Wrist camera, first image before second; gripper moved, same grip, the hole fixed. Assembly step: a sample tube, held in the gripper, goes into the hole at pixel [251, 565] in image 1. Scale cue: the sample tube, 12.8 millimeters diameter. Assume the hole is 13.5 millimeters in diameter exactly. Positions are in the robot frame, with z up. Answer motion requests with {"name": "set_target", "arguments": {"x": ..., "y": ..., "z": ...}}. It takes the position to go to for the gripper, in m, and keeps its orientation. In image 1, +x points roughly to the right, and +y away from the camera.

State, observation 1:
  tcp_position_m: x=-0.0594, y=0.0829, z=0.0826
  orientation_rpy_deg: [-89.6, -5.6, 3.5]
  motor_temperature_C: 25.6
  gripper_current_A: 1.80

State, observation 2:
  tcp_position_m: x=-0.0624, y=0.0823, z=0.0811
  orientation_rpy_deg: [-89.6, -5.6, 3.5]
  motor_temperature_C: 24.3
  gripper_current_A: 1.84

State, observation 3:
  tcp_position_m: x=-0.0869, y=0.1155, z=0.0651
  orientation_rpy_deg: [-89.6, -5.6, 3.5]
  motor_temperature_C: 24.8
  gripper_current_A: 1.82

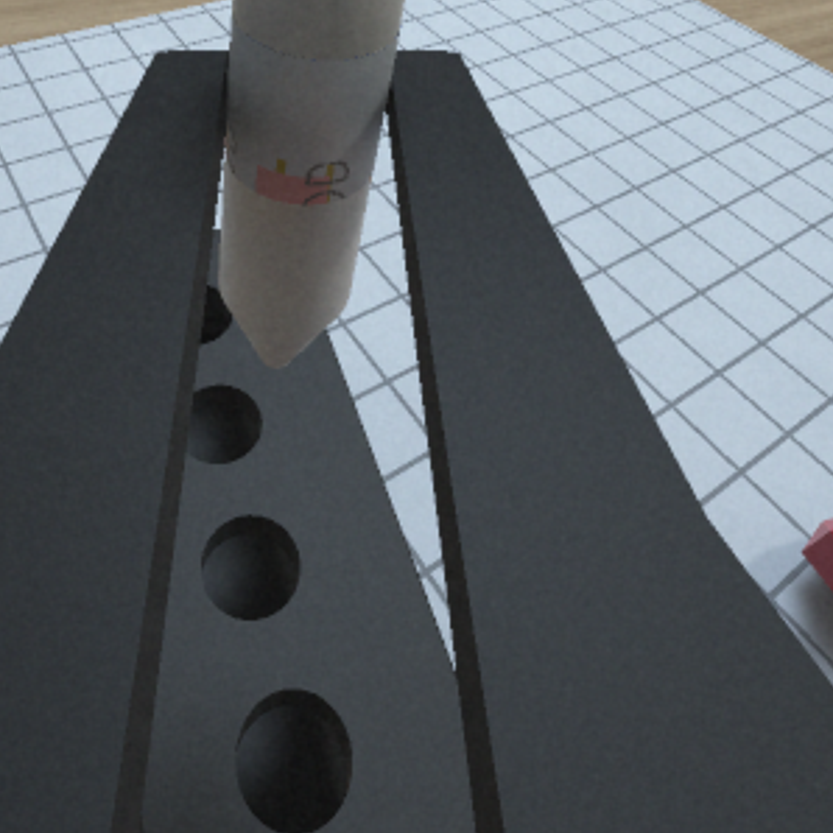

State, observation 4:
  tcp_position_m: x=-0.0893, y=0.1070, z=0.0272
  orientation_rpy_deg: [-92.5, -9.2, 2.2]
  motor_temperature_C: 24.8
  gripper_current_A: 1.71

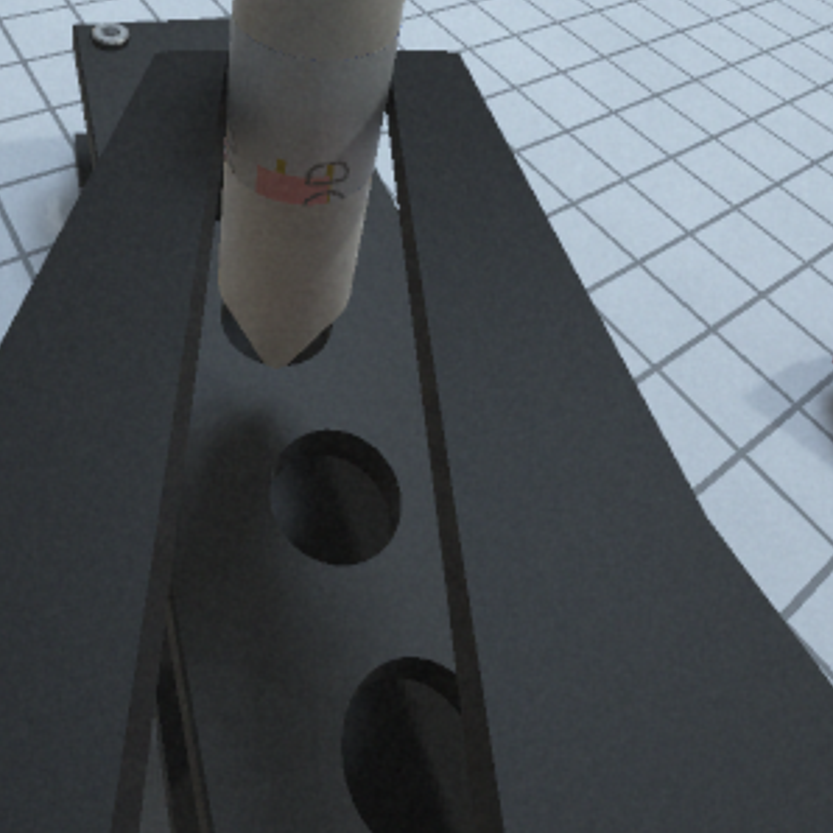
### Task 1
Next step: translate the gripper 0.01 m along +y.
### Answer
{"name": "set_target", "arguments": {"x": -0.0893, "y": 0.1170, "z": 0.0272}}

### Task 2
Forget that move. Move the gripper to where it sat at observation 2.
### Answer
{"name": "set_target", "arguments": {"x": -0.0624, "y": 0.0823, "z": 0.0811}}
